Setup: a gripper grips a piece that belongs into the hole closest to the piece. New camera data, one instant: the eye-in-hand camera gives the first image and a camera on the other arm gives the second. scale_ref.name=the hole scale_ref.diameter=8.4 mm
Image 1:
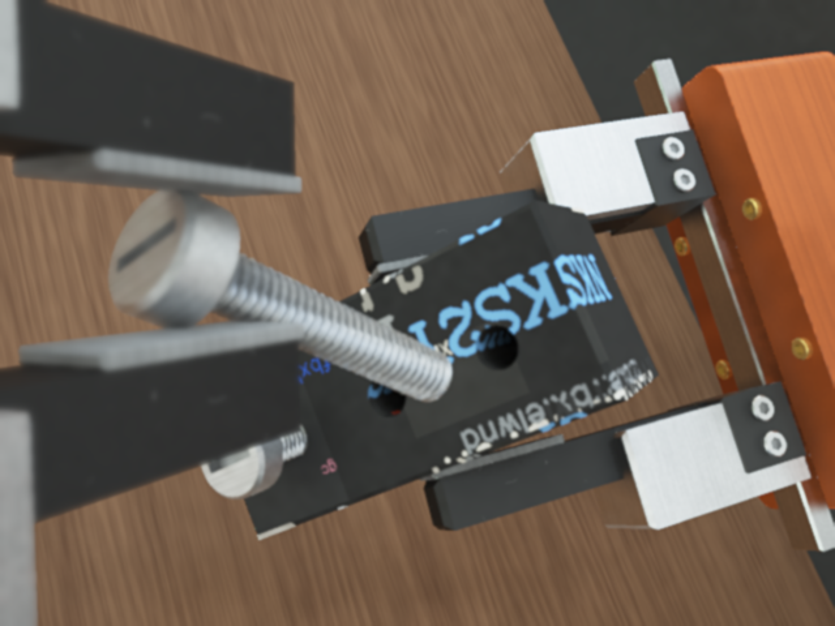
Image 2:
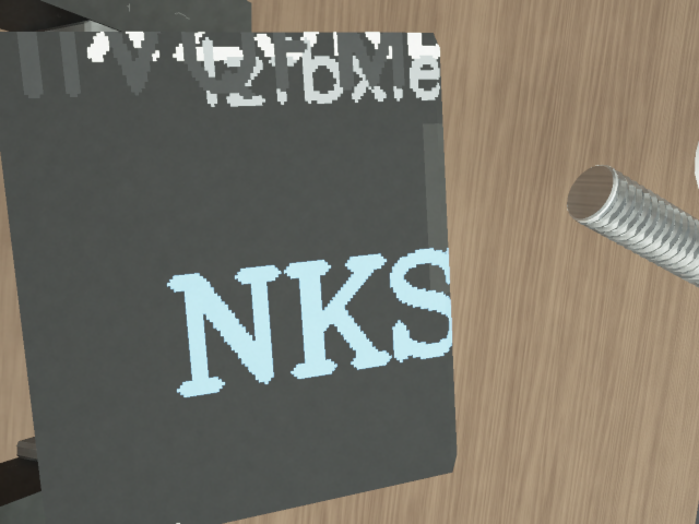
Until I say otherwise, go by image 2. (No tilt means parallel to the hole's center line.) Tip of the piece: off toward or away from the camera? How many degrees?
Toward, 7°
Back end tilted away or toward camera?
away
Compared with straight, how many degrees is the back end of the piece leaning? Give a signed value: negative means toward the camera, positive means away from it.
+7°
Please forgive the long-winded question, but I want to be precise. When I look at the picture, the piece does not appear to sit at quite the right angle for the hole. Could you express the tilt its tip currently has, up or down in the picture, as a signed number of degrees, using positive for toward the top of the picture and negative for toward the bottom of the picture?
+27°
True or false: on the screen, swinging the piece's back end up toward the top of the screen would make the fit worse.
False
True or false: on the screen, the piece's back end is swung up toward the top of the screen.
False
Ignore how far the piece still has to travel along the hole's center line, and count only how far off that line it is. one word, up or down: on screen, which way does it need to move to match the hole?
down
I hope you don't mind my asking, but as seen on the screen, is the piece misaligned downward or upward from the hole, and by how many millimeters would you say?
Upward, 1.5 mm
